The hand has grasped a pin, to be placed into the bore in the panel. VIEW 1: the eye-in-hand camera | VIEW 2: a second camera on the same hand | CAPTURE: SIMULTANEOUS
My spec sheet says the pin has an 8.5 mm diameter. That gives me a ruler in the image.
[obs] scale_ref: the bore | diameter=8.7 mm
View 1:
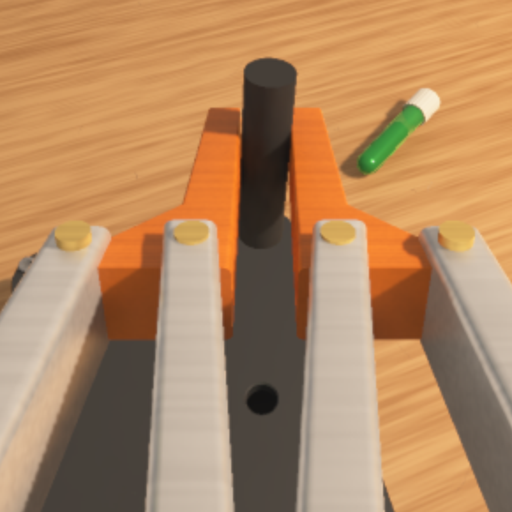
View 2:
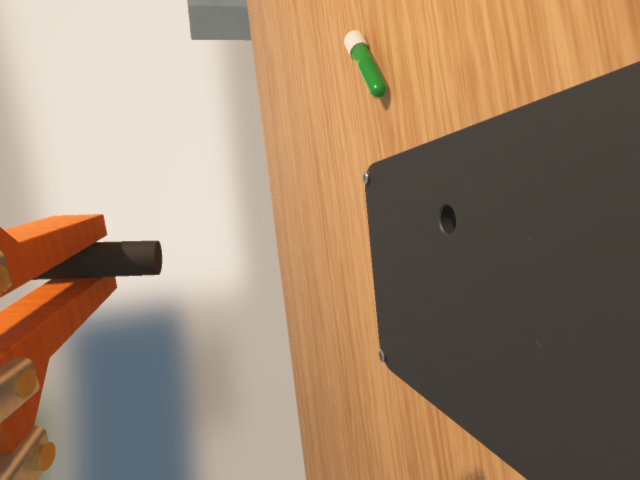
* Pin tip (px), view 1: (260, 232)
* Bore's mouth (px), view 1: (261, 398)
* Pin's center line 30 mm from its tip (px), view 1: (268, 104)
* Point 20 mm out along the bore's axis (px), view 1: (261, 364)
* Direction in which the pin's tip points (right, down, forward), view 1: [-0.05, 0.76, 0.64]
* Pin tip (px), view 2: (158, 257)
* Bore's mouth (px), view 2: (446, 219)
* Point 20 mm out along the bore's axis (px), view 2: (385, 226)
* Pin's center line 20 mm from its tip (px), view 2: (70, 260)
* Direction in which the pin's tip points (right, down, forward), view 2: [0.99, -0.03, 0.15]
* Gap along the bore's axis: 0.082 m
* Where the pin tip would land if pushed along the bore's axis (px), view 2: (456, 223)
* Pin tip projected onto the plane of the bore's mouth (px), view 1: (261, 415)

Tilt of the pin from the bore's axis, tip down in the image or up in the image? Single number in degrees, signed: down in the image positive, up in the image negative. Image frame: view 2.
5

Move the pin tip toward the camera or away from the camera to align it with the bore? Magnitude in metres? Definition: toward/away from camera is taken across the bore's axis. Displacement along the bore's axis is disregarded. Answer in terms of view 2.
Away, 0.005 m

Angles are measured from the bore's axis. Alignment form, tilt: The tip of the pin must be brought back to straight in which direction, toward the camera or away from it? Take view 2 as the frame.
The tip must be brought back 6° away from the camera.

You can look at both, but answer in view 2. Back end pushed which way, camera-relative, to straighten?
Toward the camera.

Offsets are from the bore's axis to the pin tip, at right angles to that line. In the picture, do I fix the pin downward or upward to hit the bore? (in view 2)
Fix it upward in the picture.

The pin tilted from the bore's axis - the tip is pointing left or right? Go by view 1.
Left

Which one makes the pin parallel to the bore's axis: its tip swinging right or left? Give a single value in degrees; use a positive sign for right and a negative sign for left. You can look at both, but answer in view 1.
3
